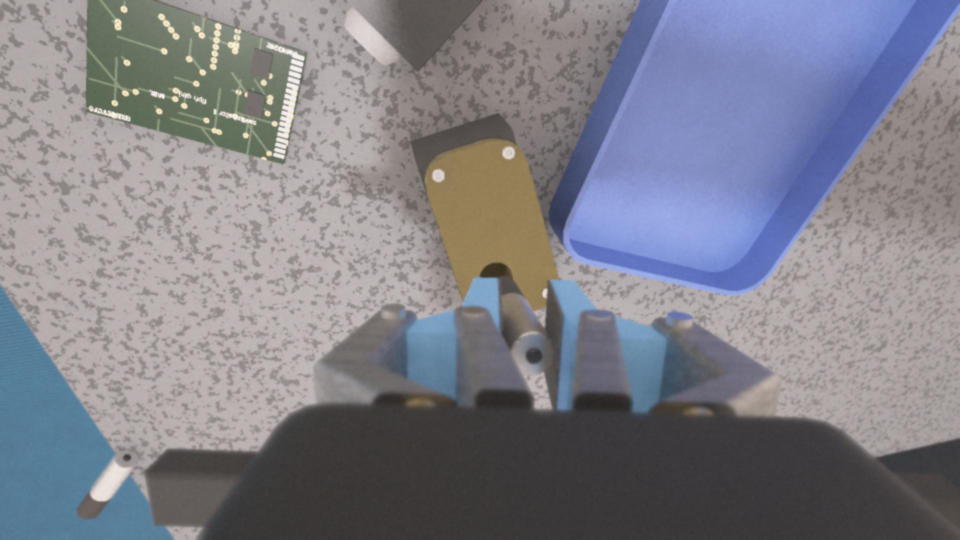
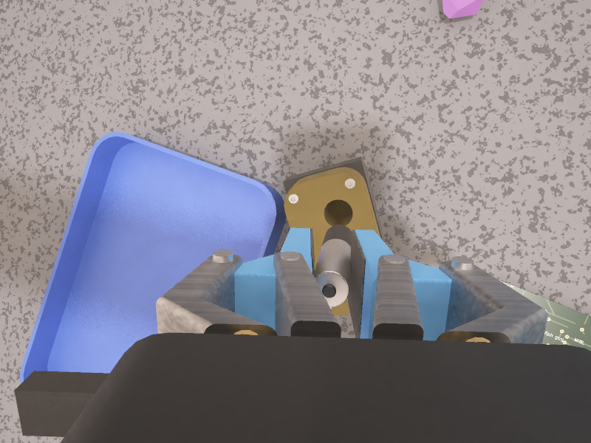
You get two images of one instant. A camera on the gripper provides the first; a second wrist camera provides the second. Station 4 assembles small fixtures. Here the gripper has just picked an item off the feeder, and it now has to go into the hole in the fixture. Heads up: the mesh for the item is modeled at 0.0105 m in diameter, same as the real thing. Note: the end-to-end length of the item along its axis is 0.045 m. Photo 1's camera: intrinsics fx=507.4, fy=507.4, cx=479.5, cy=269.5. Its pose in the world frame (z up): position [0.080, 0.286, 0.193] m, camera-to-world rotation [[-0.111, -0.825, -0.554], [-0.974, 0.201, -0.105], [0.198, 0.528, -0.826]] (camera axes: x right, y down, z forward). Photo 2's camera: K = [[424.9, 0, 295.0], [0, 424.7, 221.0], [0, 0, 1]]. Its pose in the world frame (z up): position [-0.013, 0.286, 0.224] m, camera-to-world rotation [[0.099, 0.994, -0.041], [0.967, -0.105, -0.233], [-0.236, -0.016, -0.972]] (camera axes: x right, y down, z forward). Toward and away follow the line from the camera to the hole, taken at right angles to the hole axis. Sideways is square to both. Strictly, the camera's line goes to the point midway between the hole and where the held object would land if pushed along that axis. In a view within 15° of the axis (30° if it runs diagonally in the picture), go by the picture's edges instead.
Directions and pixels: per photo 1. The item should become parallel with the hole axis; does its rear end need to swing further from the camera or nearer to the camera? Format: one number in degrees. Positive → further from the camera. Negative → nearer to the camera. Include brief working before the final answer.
If it were straight, the item would be seen about 20° from end-on
It's seen about 20° from end-on
Its rear end leans 20 - 20 = 0°
Answer: 0

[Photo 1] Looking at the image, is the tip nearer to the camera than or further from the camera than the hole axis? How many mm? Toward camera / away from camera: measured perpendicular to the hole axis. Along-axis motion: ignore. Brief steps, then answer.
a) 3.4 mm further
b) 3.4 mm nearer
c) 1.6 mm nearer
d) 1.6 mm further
Photo 1: tip at (501, 292), hole at (496, 278)
Photo 2: tip at (339, 238), hole at (338, 213)
Let g be the gap along the axis, d the offset away from photo 1's camera, and s the offset to the right in photo 1
s ≈ -0.4 mm
In photo 1 it looks 4.5 mm out along the axis: 0.32 g + 0.95 d = 4.5
In photo 2 it looks 8.6 mm out along the axis: 0.26 g - 0.76 d + 0.59 s = 8.6
Solving: g = 24.1 mm, d = -3.4 mm
Answer: b

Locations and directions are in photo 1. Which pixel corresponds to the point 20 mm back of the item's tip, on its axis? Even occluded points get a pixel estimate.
(513, 315)

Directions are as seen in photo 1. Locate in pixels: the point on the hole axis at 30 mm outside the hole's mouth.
(511, 308)

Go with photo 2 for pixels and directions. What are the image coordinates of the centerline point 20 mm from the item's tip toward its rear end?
(335, 257)

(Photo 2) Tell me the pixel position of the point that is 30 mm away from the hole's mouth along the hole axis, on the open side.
(332, 235)

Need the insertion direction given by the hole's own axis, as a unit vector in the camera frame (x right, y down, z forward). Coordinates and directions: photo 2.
[0.16, -0.27, 0.95]

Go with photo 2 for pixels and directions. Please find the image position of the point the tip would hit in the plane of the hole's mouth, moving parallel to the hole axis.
(342, 220)

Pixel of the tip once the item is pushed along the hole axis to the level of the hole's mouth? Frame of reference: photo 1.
(490, 271)
